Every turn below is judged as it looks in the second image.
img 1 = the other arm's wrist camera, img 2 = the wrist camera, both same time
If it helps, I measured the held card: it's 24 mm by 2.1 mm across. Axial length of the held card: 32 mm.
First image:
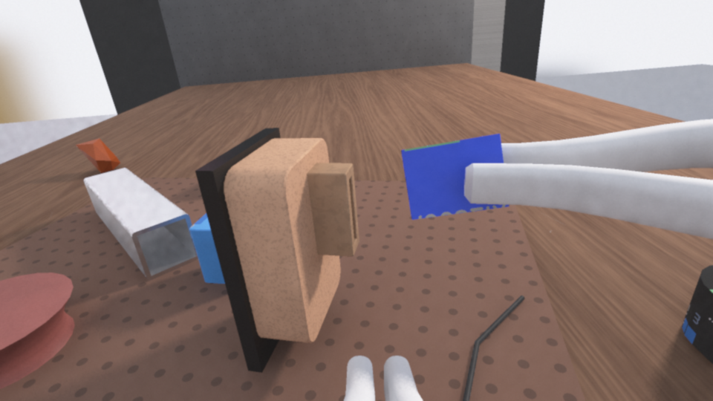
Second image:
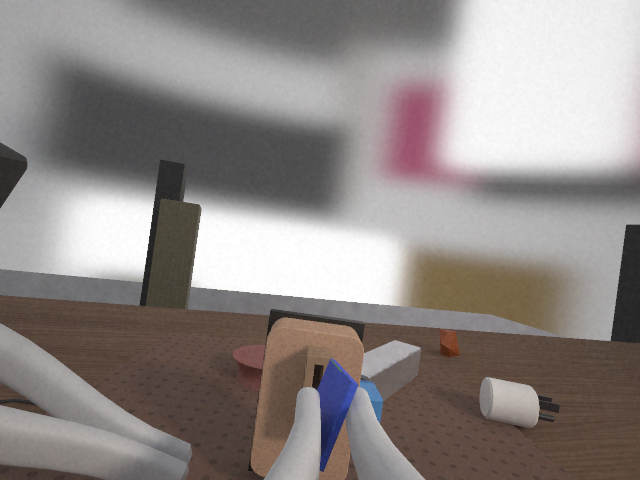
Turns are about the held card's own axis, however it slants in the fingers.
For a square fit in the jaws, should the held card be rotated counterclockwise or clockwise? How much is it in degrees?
counterclockwise, 24 degrees
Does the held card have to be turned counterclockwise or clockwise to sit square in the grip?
counterclockwise
